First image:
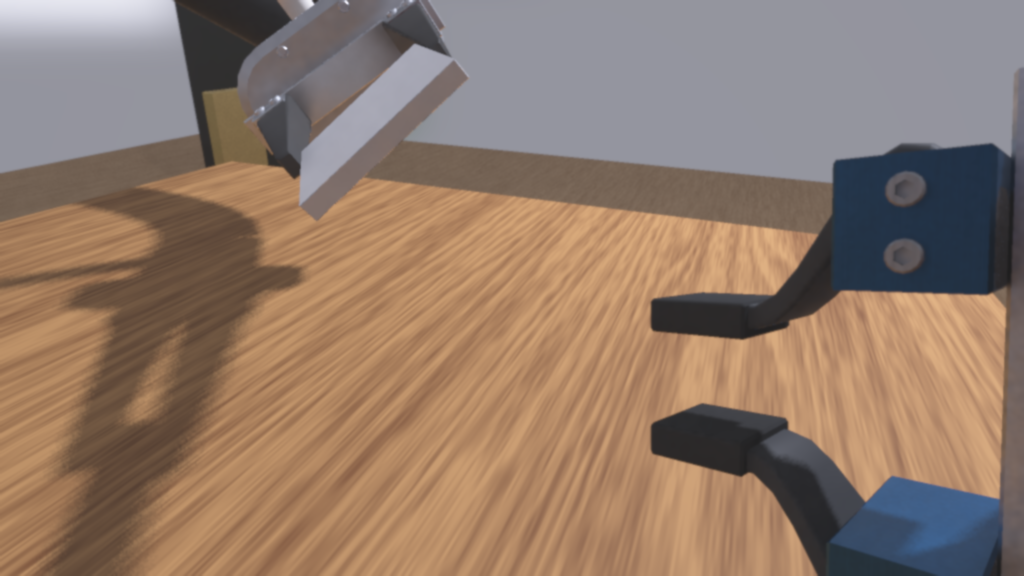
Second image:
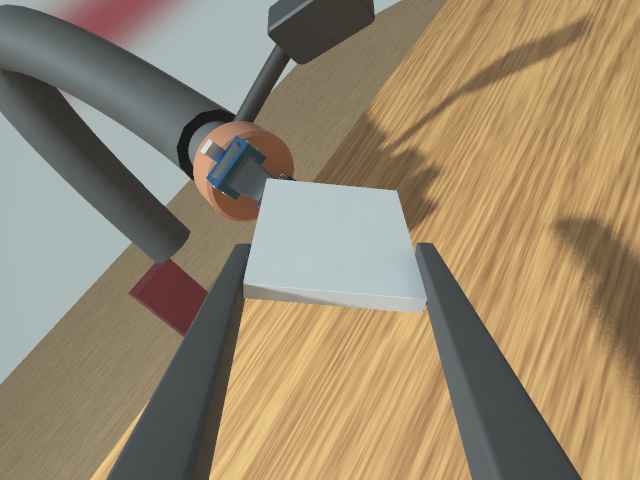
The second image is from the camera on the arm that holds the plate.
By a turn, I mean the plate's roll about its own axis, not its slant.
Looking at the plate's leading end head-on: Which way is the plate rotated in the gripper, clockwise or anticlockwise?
anticlockwise

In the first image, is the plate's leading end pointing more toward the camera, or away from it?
toward

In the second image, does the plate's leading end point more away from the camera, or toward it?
away
